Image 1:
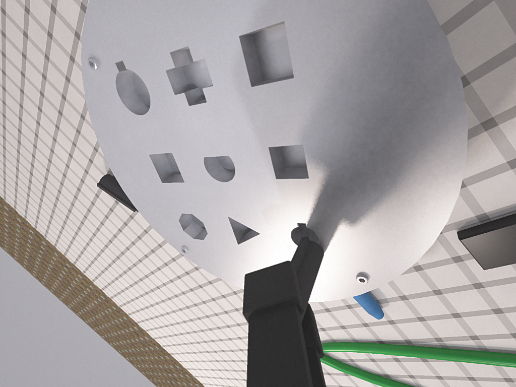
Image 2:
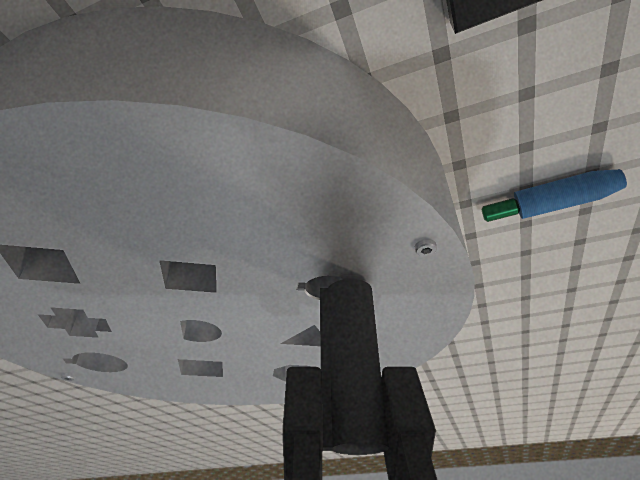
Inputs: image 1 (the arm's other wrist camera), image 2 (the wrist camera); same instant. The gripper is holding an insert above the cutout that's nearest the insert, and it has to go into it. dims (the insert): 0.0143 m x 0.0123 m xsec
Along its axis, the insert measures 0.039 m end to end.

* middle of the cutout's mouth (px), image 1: (304, 238)
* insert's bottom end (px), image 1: (310, 250)
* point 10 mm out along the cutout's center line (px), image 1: (297, 253)
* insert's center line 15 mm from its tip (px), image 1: (300, 275)
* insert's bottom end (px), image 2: (349, 290)
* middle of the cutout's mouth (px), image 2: (327, 288)
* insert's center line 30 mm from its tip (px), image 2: (356, 404)
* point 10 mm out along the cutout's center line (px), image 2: (328, 321)
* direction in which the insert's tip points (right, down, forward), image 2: [0.00, -0.78, 0.63]
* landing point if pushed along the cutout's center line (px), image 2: (349, 285)
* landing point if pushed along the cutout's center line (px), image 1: (311, 248)
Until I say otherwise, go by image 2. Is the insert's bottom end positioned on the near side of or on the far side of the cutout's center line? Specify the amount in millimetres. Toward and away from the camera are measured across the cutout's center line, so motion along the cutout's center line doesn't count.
near side, 1.2 mm
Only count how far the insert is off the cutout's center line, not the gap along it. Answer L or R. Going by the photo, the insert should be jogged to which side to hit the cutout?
L
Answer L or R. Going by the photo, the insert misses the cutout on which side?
R
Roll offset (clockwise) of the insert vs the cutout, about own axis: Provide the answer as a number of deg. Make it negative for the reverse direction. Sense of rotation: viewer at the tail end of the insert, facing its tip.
-9
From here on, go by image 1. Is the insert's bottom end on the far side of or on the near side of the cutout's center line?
far side
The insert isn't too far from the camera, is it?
Yes, it is.
